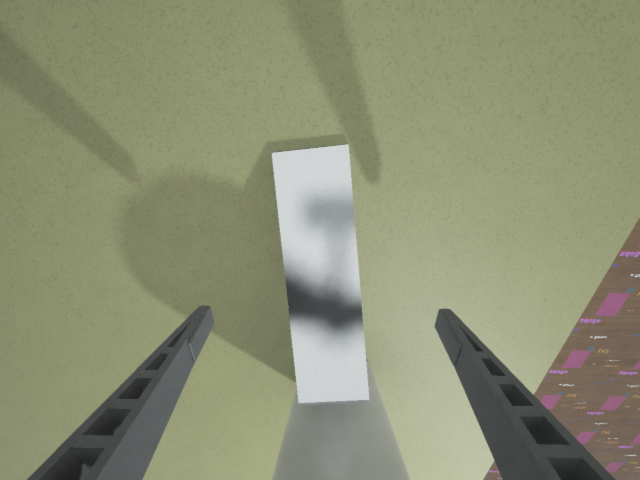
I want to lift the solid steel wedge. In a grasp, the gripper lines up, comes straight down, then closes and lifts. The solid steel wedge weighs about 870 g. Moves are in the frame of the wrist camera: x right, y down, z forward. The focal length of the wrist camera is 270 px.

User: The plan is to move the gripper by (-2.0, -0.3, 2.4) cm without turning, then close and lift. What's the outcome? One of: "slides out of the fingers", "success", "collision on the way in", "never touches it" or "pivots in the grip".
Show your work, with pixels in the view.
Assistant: Open fingertips: (193, 297) and (381, 299)
Their height above the table: 1.7 cm
Way in: clear.
The fingers overlap it by 2.0 cm from their tips.
Width at the pads: 3.5 cm
Once gripped, the pads press on it head-on.
Weight: about 870 g
Center of mass: (325, 297), 0.1 cm horizontally from the middle of where it's gripped
The pads can hold that.
Answer: success
